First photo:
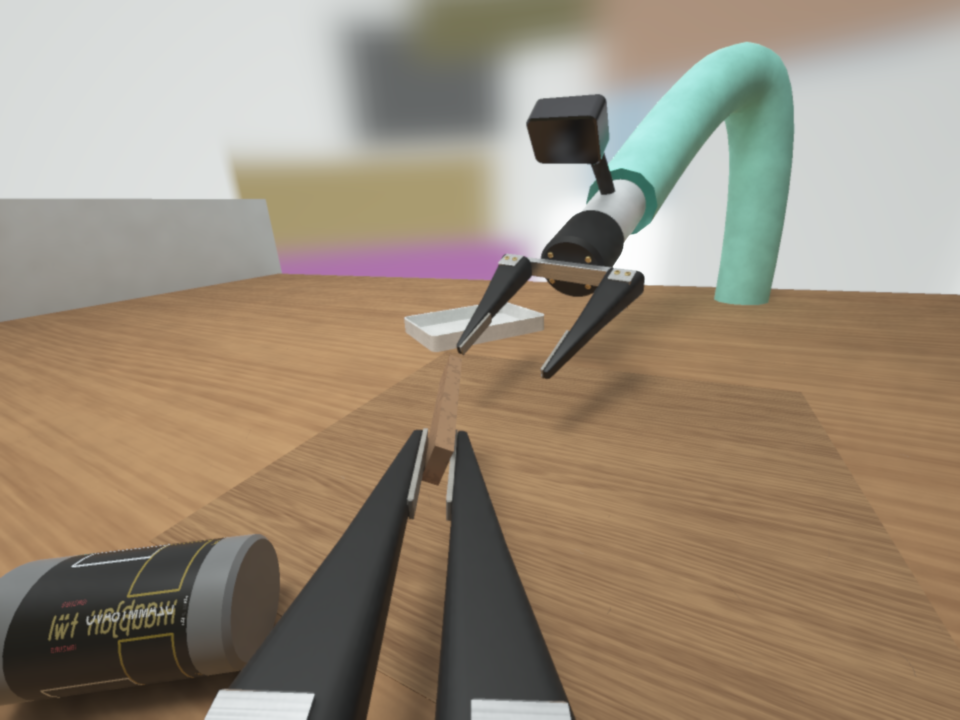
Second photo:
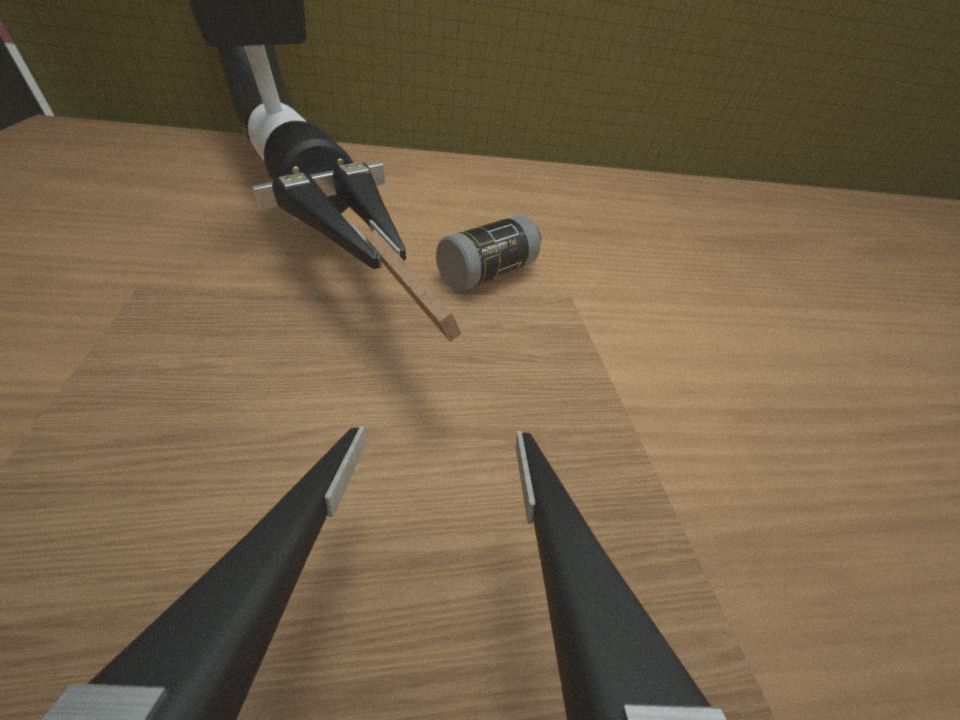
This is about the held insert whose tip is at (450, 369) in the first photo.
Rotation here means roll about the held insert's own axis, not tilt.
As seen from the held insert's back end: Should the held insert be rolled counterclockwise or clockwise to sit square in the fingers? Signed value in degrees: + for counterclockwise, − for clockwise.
20
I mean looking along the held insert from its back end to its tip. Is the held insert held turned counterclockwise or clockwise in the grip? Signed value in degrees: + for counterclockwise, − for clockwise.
-20
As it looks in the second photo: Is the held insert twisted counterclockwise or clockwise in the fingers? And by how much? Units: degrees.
counterclockwise, 20°
